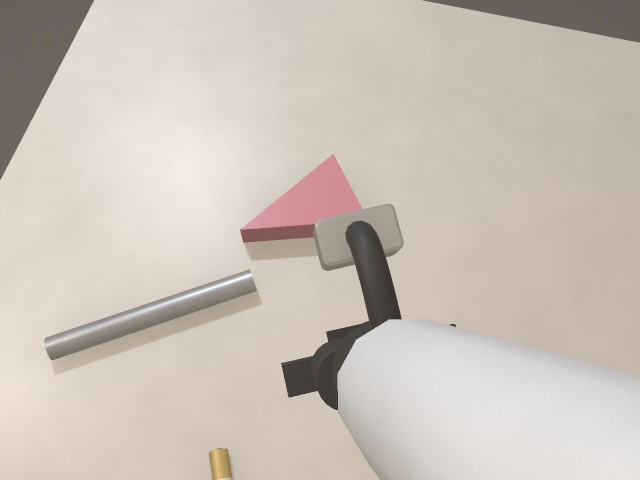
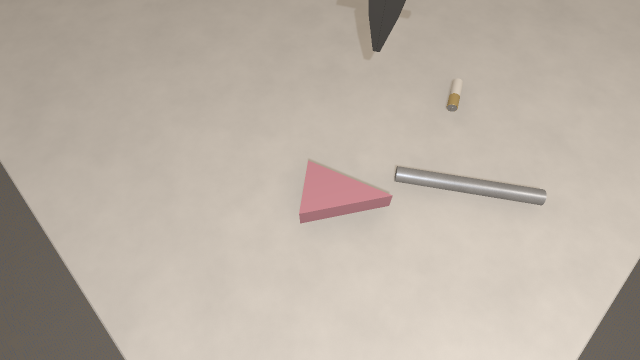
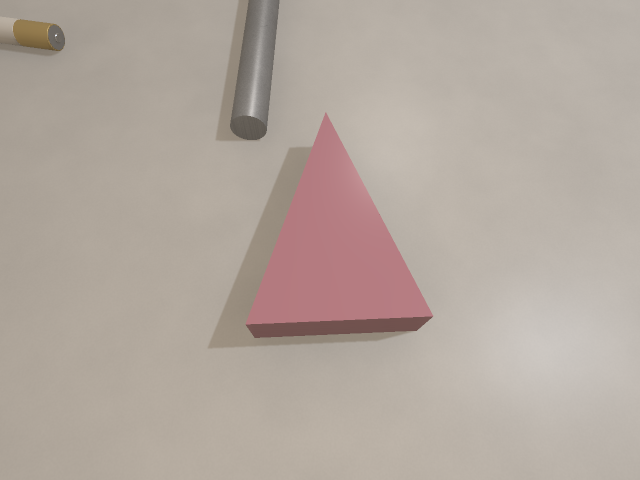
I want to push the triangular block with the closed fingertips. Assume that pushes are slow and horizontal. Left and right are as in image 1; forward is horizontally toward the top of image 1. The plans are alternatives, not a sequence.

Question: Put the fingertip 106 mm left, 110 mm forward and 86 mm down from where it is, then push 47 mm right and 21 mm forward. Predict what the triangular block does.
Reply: It slides along with almost no turn.

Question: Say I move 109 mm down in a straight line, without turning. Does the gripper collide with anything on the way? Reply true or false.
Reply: true

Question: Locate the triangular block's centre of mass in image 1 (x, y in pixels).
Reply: [314, 207]
